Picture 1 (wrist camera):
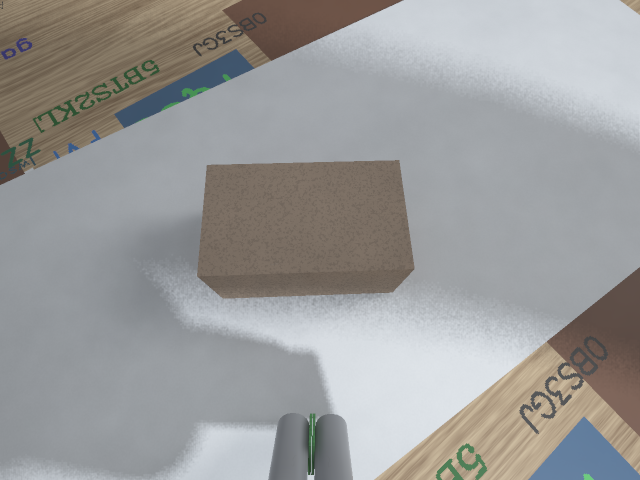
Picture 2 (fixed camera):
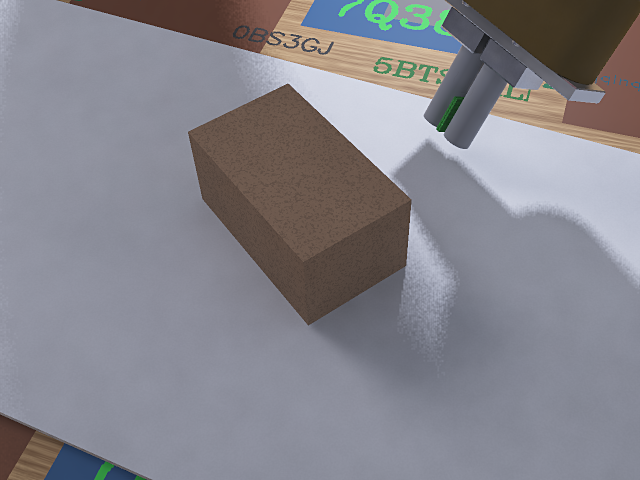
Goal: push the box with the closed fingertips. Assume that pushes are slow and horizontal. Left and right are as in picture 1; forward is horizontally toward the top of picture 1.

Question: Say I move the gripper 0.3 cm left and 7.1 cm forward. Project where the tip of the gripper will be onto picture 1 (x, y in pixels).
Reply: [306, 266]

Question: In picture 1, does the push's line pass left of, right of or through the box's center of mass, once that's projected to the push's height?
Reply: Through it

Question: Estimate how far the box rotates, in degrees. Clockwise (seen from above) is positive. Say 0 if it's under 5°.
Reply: 0
